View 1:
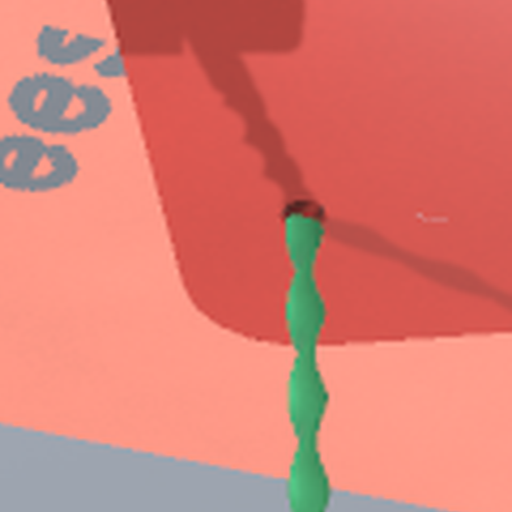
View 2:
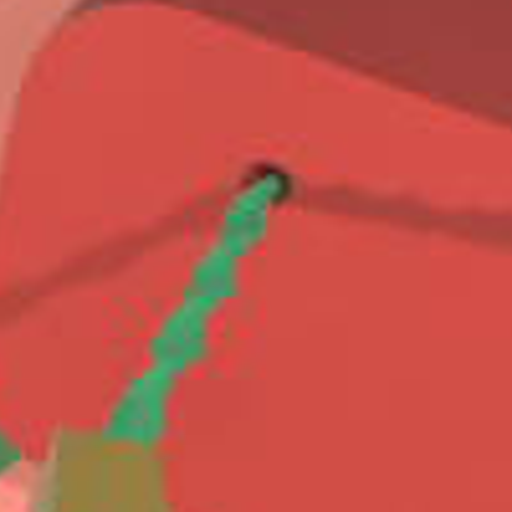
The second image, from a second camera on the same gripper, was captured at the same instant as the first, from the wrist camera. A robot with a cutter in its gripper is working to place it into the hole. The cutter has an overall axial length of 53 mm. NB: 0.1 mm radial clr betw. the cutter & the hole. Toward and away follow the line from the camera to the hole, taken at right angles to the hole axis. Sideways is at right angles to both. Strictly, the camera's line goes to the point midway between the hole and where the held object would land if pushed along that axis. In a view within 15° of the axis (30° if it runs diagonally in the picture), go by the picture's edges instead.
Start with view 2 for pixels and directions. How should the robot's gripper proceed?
It's lined up and straight, so push it straight in.
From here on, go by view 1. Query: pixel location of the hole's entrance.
(304, 214)
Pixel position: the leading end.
(304, 222)
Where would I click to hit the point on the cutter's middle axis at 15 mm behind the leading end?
(307, 377)
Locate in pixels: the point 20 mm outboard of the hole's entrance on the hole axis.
(308, 424)
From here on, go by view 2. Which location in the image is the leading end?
(263, 190)
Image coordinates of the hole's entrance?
(266, 185)
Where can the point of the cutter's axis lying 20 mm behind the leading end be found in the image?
(182, 338)
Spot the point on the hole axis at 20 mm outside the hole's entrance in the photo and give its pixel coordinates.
(185, 331)
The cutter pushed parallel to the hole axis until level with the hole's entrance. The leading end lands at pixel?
(266, 185)
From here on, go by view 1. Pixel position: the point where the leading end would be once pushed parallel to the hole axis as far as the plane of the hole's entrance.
(304, 214)
